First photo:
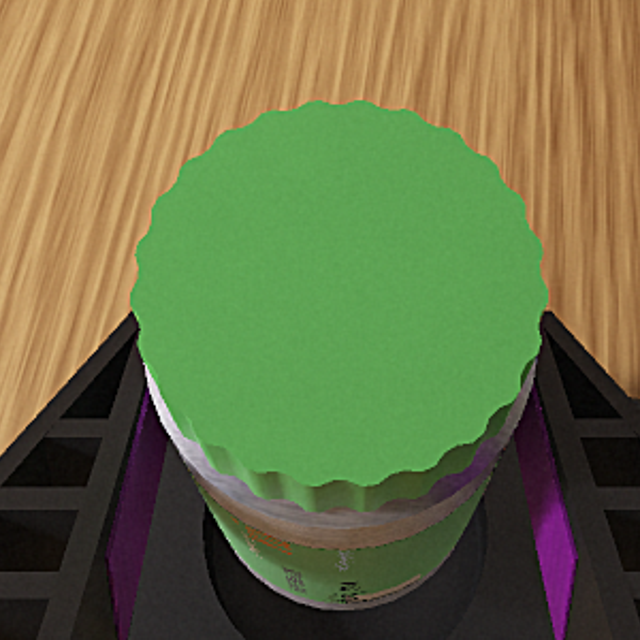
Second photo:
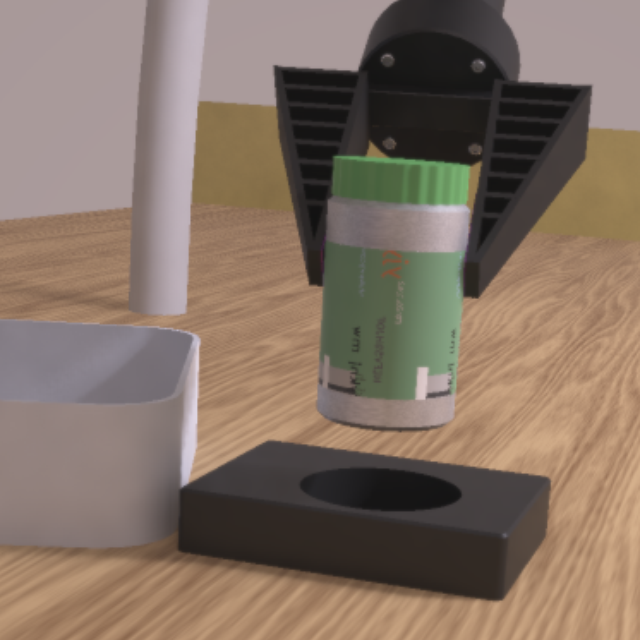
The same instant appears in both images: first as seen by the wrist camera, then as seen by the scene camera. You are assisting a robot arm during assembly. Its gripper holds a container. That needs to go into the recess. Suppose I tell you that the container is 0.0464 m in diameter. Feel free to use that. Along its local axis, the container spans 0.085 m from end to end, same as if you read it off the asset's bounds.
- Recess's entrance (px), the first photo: (345, 520)
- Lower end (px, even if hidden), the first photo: (343, 468)
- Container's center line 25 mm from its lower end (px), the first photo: (342, 429)
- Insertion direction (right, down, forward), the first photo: [0.00, 0.53, 0.85]
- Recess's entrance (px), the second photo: (380, 488)
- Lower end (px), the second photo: (384, 417)
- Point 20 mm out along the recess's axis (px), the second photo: (384, 432)
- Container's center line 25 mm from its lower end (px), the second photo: (389, 344)
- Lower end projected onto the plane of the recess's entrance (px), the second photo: (380, 491)
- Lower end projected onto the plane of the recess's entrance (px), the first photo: (343, 499)
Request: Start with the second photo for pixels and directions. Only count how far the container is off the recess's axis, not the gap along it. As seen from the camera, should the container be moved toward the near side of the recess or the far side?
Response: far
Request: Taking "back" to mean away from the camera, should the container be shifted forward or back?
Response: back
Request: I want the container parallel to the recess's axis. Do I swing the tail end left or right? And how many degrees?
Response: 0°
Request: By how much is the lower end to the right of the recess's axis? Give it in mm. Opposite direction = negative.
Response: -0.2
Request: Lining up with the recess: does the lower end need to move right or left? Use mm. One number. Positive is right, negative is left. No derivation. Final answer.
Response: 0.2
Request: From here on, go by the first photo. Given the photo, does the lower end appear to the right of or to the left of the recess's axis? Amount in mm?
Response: 0.3 mm left
